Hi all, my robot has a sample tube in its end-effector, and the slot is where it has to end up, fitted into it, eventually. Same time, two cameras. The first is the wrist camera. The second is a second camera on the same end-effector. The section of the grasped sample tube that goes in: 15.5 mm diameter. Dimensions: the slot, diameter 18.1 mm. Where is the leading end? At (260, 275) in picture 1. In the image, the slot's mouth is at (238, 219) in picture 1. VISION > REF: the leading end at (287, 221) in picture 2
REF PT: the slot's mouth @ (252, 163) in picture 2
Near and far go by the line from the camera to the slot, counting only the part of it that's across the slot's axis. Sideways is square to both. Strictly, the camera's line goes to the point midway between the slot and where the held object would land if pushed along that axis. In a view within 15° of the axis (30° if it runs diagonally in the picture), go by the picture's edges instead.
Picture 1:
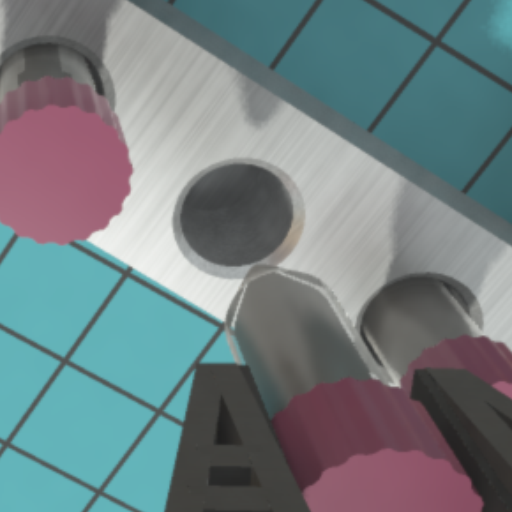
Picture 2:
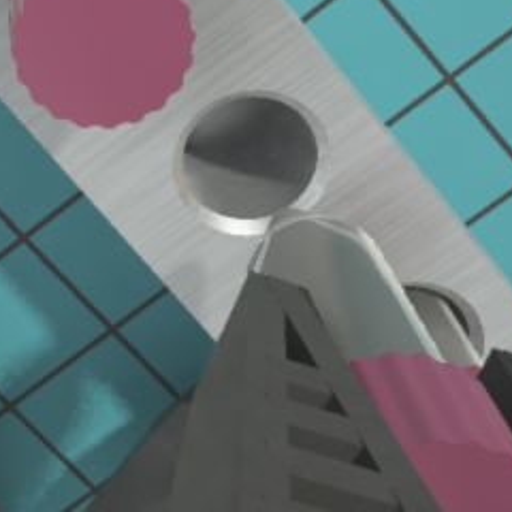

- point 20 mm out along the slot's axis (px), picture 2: (284, 235)
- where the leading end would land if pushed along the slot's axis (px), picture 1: (235, 224)
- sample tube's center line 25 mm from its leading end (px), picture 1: (304, 367)
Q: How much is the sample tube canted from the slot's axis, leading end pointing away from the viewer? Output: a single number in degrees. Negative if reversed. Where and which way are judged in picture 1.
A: 0
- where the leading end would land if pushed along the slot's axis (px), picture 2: (258, 159)
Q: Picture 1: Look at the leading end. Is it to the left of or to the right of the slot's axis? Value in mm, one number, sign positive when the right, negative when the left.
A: -1
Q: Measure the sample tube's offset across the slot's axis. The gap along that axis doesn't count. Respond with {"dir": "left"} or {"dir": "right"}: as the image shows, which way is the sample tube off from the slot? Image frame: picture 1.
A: {"dir": "left"}
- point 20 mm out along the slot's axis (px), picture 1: (267, 276)
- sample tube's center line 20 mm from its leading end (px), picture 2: (328, 309)
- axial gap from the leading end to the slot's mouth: 18 mm
